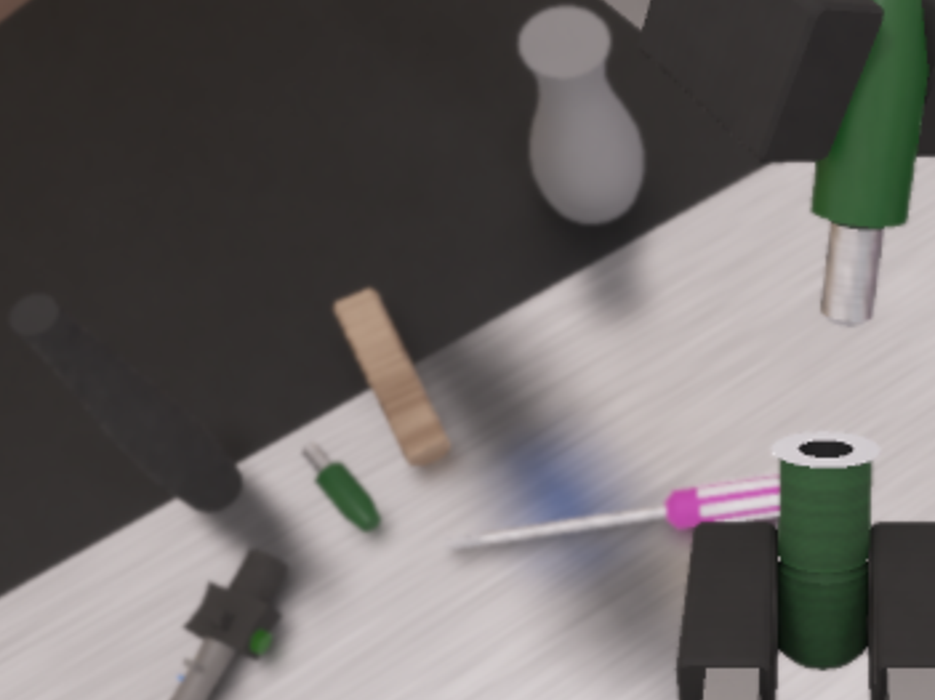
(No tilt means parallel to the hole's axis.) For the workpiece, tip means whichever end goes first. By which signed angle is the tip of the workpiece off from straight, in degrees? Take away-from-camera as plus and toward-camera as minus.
+3°

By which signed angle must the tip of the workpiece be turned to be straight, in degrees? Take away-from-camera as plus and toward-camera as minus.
-3°

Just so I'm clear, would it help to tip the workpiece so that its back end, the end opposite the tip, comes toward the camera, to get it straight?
No

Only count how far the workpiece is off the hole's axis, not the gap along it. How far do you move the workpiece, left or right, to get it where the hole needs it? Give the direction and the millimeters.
1.8 mm left

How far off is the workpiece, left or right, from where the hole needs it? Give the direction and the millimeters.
1.8 mm right

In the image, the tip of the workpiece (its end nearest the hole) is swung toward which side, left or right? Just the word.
left
